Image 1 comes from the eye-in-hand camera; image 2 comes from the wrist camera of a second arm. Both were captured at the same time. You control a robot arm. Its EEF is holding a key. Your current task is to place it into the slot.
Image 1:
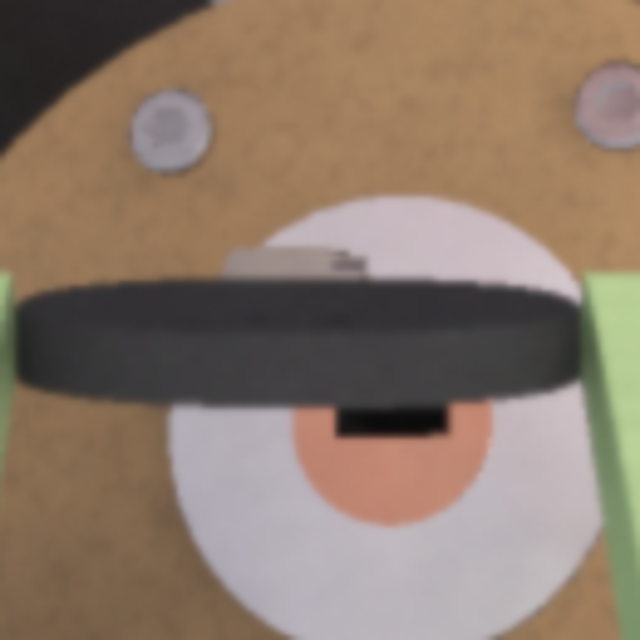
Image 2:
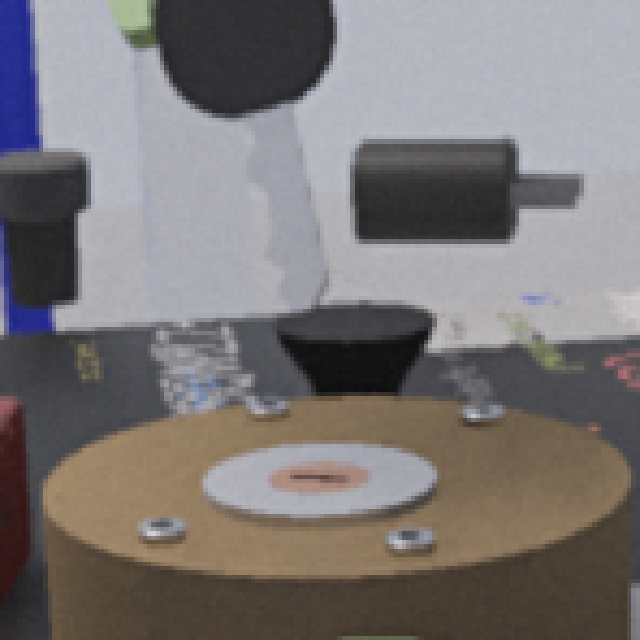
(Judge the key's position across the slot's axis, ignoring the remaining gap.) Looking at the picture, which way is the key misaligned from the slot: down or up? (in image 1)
Up

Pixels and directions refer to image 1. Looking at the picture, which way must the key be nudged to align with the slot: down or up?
Down

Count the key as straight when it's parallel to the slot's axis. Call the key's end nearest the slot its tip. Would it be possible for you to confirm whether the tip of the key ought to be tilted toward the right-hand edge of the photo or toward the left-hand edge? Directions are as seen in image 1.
It ought to be tilted toward the right-hand edge.

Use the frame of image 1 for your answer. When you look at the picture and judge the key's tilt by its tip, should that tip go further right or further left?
The tip should go further right.

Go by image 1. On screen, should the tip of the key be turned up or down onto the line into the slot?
down
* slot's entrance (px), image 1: (391, 422)
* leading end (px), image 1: (297, 261)
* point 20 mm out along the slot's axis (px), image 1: (320, 375)
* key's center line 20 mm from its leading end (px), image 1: (297, 294)
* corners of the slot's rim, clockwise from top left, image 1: (334, 408), (449, 405), (449, 436), (334, 439)
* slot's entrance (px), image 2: (319, 477)
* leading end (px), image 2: (304, 310)
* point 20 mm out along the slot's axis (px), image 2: (313, 330)
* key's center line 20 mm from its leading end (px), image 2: (272, 157)
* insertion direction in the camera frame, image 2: [0.06, 0.96, 0.27]
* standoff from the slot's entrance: 24.2 mm
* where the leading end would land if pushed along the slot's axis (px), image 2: (312, 491)
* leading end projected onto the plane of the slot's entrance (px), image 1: (385, 333)
